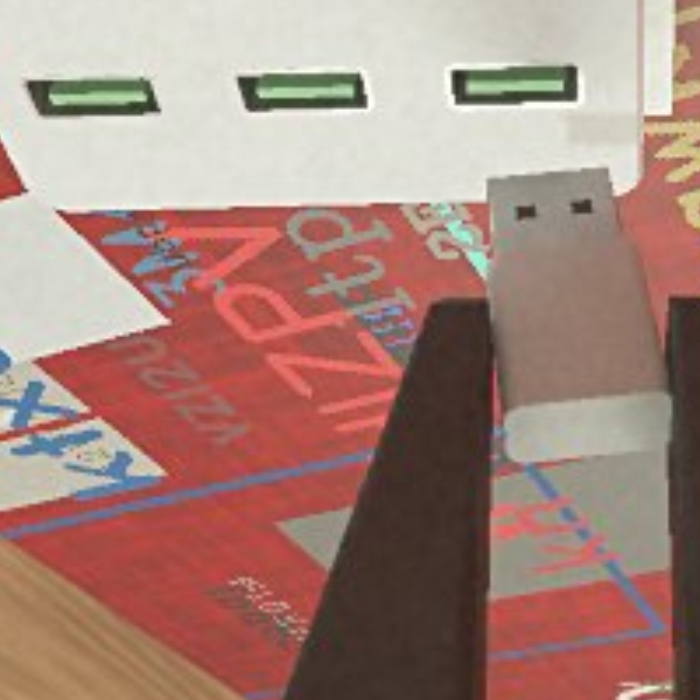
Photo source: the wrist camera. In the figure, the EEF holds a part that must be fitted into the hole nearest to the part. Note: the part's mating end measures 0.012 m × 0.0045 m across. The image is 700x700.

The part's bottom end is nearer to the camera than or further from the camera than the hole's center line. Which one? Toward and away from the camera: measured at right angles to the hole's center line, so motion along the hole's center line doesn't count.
further

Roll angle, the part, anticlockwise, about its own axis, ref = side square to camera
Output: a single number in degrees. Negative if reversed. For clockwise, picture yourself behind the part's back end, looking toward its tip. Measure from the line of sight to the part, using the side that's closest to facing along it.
-6

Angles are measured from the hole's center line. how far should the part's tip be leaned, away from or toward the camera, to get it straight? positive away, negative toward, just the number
-7°

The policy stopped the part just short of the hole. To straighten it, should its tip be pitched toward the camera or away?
Its tip should be pitched toward the camera.

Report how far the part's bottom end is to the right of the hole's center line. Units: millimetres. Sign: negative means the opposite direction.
3.4

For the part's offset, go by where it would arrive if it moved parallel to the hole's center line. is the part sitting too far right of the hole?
yes

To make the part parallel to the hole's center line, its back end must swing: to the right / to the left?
left

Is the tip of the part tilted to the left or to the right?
The tip is tilted to the left.
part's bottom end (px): (547, 188)
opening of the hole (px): (514, 85)
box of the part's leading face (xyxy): [485, 164, 608, 211]
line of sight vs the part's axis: 42 deg
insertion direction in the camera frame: [0.01, -0.83, 0.56]
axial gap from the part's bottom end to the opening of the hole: 8.8 mm
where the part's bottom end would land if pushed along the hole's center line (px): (548, 122)
